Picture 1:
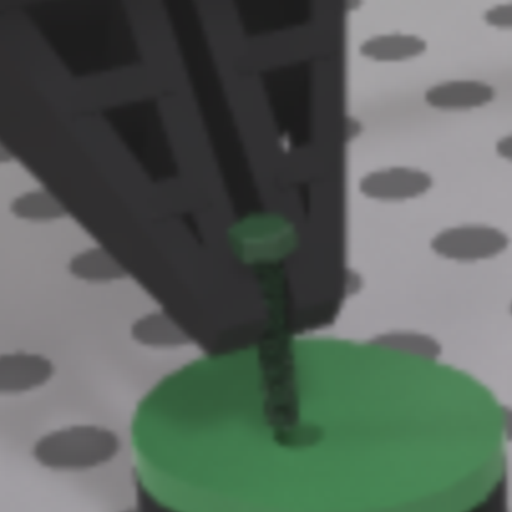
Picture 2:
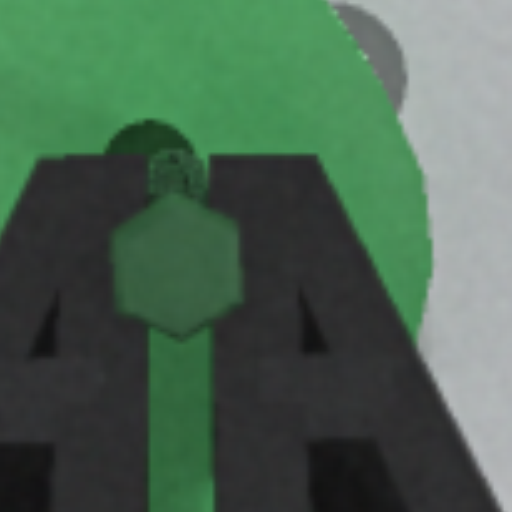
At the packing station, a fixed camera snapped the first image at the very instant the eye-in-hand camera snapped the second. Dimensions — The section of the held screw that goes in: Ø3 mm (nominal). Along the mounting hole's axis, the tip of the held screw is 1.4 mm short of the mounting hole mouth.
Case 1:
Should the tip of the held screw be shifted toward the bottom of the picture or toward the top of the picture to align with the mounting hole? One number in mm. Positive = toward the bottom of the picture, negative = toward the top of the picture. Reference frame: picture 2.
0
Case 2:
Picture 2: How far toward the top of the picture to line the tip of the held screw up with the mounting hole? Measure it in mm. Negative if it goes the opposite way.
0
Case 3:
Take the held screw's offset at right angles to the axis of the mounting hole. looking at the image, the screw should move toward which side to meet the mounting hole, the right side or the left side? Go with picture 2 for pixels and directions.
the left side
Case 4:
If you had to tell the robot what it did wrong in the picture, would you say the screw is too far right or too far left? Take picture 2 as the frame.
I'd say it's too far right.
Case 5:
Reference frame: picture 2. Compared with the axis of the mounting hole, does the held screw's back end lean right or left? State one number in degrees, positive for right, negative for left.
0.7
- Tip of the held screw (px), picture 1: [283, 422]
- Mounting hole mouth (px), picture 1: [299, 435]
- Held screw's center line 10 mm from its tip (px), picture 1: [271, 315]
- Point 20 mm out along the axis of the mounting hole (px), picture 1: [280, 219]
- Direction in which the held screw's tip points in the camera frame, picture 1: [0.08, 0.84, 0.53]
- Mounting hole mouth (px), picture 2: [149, 167]
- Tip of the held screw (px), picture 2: [176, 180]
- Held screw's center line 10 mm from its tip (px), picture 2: [176, 227]
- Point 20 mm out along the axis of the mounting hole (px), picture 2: [137, 258]
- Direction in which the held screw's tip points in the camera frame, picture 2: [-0.01, -0.16, 0.99]
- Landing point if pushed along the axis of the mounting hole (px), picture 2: [176, 174]
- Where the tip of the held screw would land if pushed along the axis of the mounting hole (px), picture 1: [284, 437]
